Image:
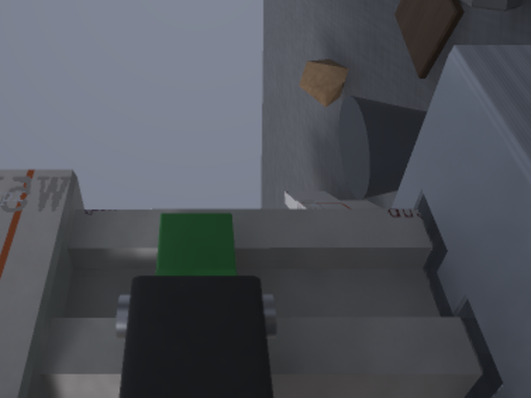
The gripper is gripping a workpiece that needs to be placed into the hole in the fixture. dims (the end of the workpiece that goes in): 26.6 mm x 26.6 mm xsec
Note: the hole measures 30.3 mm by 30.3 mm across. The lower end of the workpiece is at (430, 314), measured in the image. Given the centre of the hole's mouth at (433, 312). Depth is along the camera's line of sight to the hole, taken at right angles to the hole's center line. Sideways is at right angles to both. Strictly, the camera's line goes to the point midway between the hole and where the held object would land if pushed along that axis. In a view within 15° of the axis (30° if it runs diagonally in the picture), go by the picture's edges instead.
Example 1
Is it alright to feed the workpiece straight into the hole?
Yes. It's lined up and straight, so slide it straight in.
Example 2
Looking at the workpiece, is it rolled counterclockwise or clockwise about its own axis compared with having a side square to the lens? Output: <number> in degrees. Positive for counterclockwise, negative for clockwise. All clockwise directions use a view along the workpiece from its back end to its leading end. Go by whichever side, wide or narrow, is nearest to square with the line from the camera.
+21.8
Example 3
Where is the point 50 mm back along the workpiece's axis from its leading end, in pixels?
(170, 314)
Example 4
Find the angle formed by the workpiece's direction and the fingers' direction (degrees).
90.1 degrees
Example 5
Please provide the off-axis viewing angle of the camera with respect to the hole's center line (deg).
68.5 degrees
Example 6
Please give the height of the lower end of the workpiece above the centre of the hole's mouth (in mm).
0.2 mm
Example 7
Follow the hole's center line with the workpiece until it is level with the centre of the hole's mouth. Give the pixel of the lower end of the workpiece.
(431, 314)
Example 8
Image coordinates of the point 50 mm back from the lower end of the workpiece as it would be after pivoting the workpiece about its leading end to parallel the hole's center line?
(170, 314)
